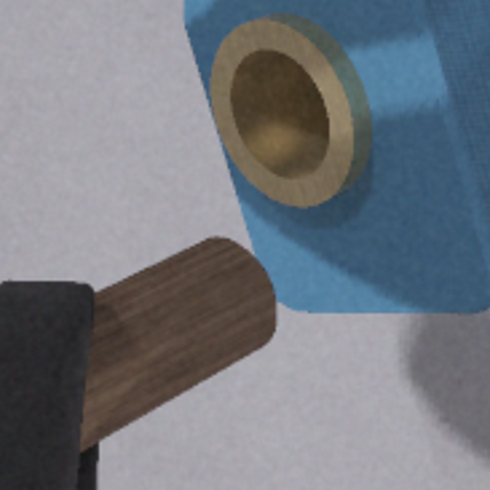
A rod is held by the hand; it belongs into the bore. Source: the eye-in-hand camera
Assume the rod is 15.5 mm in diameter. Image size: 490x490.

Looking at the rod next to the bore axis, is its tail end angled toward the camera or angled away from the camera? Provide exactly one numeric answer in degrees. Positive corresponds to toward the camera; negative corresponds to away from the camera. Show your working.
If it were straight, the rod would be seen about 53° from end-on
It's seen about 53° from end-on
Its tail end leans 53 - 53 = 0°
=> 0
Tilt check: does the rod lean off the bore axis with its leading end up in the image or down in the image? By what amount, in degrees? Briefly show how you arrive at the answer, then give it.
Leading end at [241, 289]
20 mm back along its center line: [122, 351]
If it were straight, that would be at [123, 351]
The difference has a component of 0.2 px up in the image
At about 8.46 px/mm, that's 0.2 / 8.46 = 0.0 mm
Its tail end leans asin(0.0 / 20) = 0° that way
=> 0°
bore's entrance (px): [278, 114]
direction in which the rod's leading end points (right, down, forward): [0.73, -0.29, 0.62]
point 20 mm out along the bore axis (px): [166, 161]
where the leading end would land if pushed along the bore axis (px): [310, 252]
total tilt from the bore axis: 0°
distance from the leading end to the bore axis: 19.4 mm
